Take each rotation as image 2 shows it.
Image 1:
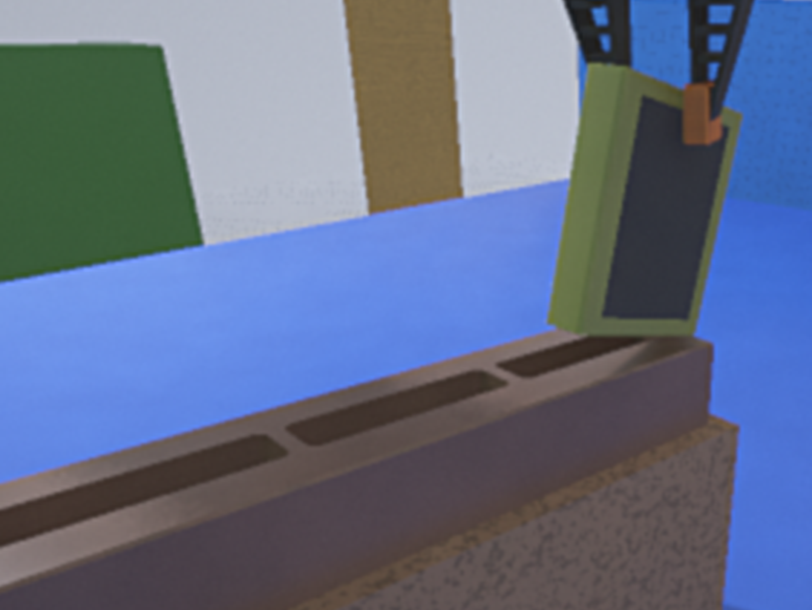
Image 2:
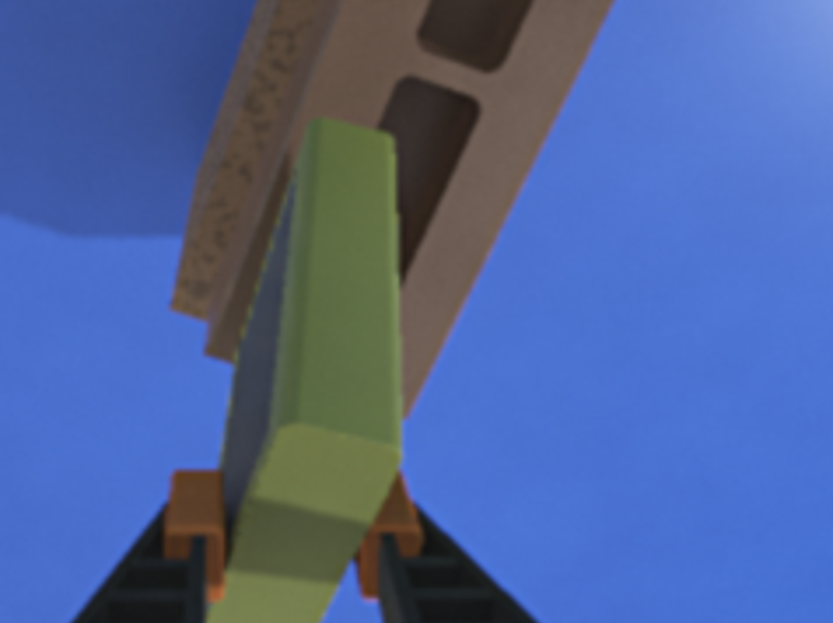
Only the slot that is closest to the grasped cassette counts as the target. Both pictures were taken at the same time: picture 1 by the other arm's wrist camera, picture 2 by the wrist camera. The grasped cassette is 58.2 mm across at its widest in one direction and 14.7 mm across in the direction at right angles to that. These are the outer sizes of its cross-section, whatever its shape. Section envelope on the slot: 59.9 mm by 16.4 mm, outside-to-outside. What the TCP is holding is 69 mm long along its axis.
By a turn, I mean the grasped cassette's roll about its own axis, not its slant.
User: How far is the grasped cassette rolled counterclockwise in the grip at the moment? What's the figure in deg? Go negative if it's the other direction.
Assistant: -14
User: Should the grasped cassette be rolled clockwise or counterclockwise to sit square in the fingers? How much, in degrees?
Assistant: Counterclockwise, 14°
